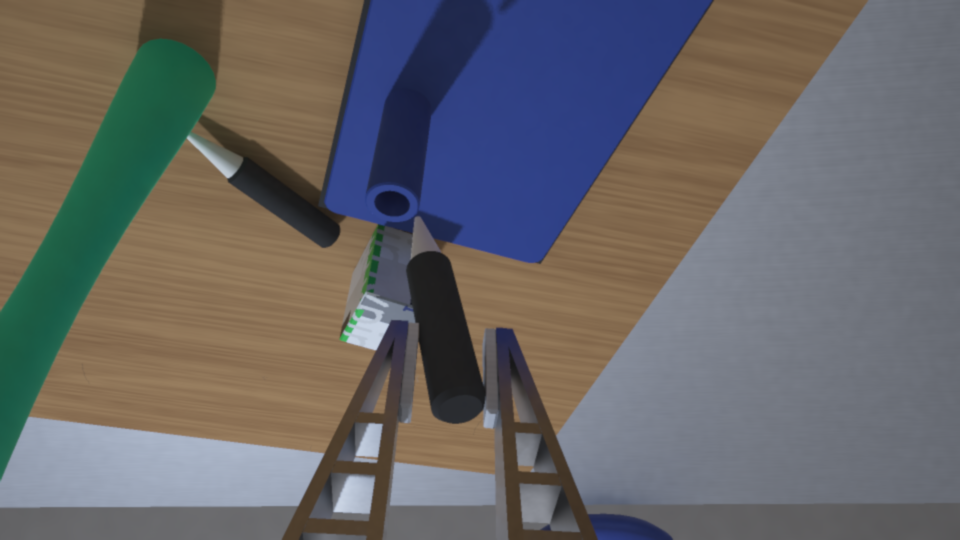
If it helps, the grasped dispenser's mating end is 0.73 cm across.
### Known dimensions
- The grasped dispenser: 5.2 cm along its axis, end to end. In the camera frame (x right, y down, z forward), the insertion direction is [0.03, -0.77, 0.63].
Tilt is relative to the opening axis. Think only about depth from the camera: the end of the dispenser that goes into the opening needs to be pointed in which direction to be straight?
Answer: Toward the camera

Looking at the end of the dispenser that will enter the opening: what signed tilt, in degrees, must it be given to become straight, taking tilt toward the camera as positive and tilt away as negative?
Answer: 12°

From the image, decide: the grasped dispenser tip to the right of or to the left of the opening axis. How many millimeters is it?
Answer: Right, 6.0 mm

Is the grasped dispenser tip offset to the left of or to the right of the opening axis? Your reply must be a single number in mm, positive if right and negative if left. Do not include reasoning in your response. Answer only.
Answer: 6.0

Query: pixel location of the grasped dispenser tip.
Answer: (417, 219)

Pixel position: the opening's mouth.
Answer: (392, 203)

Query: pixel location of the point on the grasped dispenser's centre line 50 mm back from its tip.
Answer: (457, 398)

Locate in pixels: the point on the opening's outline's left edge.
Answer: (374, 201)

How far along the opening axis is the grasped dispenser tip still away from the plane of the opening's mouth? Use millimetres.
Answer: 3.5 mm

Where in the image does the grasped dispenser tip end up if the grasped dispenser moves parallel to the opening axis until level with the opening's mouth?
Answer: (419, 207)
